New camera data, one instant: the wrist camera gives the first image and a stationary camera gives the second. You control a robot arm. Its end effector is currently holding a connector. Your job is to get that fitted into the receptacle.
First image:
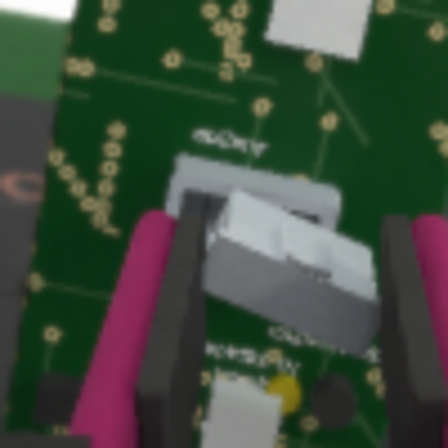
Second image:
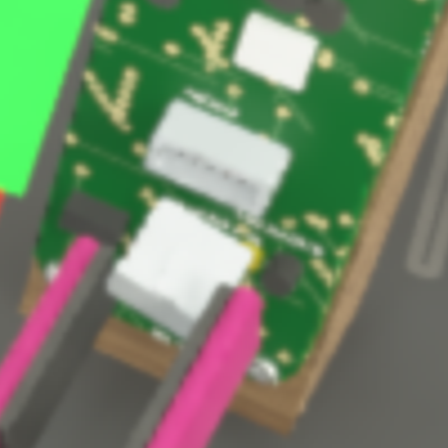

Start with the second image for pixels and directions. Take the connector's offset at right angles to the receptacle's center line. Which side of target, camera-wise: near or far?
Near.
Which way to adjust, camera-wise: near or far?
Far.
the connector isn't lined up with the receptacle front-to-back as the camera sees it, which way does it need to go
back, away from the camera
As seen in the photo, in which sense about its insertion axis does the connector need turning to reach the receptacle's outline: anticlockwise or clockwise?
anticlockwise
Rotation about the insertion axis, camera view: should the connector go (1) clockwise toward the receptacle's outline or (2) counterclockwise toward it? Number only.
2
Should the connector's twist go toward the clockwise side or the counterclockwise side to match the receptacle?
counterclockwise
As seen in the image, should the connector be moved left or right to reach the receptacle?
Left
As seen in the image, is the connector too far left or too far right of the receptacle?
Too far right
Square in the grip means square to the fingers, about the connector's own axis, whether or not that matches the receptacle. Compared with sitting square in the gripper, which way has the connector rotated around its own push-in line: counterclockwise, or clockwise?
It has rotated clockwise, by 24 degrees.
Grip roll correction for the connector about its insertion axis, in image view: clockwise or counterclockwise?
counterclockwise
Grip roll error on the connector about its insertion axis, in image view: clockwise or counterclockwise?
clockwise
